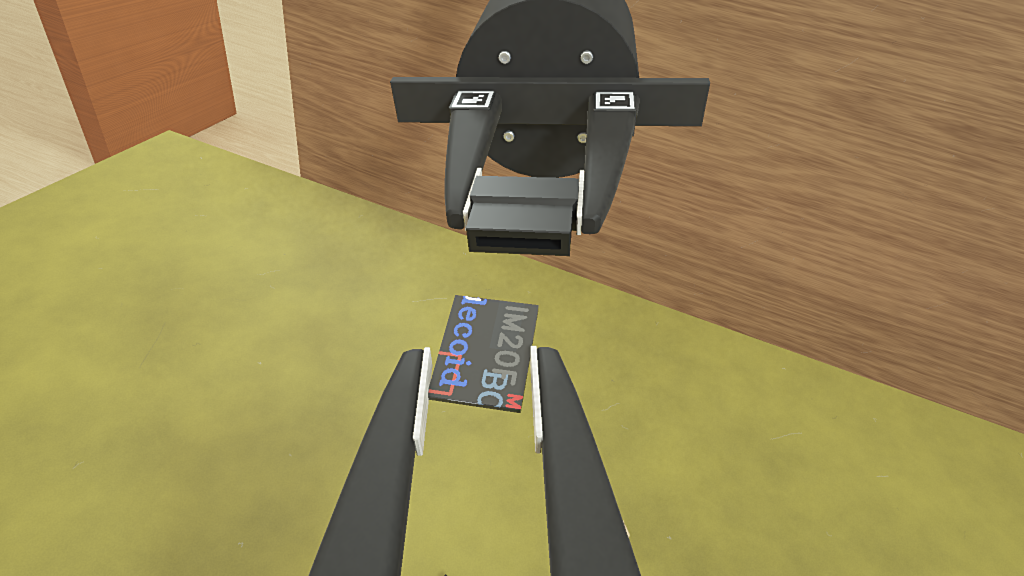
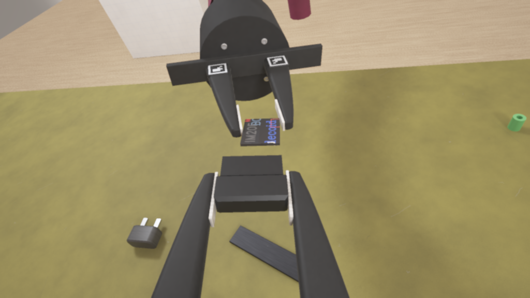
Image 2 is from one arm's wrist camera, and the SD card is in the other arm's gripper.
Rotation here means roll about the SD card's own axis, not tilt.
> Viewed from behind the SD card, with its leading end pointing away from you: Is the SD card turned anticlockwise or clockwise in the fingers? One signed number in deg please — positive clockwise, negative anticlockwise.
-1.8

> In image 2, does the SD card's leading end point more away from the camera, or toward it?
Toward
